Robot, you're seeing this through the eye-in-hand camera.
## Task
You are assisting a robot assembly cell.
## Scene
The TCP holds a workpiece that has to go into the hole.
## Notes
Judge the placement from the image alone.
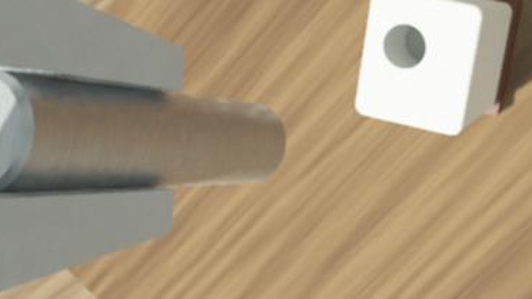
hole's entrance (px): (404, 46)
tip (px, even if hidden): (254, 143)
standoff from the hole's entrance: 87 mm
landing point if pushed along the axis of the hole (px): (426, 76)
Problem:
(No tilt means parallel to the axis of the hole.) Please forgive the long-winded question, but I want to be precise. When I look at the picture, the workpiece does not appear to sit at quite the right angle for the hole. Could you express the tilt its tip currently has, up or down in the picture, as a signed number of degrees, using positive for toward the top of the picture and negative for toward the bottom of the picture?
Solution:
-14°
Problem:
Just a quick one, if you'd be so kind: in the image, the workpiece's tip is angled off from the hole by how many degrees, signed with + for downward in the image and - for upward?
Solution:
+14°
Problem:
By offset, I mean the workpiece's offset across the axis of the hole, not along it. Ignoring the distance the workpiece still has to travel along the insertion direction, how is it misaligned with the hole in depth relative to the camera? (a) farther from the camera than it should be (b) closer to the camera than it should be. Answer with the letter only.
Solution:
b
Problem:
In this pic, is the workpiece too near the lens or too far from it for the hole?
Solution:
Too near
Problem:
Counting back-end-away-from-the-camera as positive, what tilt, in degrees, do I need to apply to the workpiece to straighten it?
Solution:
-3 degrees
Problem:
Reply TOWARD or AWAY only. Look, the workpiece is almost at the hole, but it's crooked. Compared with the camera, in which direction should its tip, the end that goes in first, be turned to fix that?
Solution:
AWAY
